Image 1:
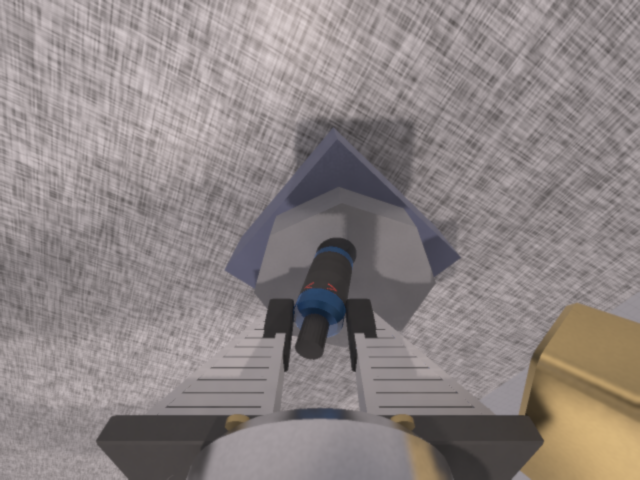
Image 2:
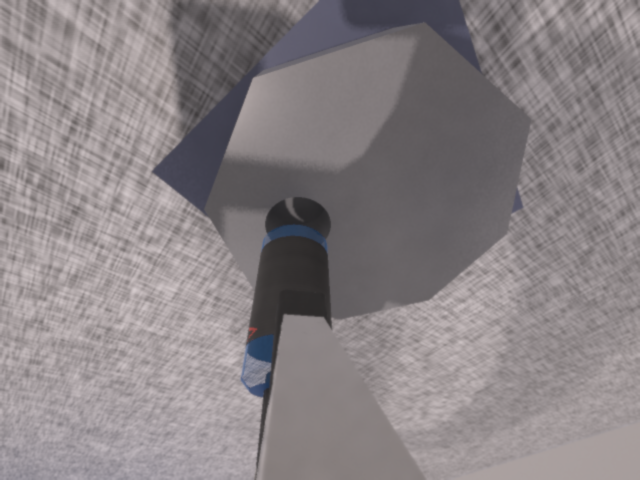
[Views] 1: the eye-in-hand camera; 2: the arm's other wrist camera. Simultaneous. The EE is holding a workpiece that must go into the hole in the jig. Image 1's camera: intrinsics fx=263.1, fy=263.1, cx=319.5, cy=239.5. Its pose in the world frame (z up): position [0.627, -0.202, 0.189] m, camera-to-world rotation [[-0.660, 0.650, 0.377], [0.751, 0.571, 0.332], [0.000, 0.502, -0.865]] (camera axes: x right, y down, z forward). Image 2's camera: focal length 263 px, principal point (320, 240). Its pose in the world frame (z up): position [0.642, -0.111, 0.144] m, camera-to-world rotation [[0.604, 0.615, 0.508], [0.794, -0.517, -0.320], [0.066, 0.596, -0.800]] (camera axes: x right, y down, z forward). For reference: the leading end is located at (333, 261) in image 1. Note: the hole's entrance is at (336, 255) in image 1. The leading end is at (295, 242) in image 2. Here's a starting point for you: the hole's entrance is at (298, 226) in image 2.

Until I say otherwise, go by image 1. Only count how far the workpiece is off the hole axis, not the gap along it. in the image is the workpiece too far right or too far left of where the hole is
too far left

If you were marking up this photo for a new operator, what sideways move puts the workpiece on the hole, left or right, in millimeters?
Right, 1.7 mm

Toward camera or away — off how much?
0.9 mm toward the camera.

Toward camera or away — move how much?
0.9 mm away from the camera.

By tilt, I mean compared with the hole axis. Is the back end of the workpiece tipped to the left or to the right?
left

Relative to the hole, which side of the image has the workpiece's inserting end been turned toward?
Right
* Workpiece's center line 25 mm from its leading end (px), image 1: (324, 293)
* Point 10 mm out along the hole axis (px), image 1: (337, 266)
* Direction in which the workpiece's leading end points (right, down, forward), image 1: [0.20, -0.49, 0.85]
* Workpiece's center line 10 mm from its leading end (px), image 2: (294, 268)
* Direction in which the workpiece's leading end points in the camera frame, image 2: [-0.02, -0.74, 0.67]
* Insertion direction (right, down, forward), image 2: [-0.07, -0.60, 0.80]
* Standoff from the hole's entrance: 7.0 mm
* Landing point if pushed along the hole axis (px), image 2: (295, 230)
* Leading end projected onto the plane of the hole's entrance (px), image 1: (333, 254)
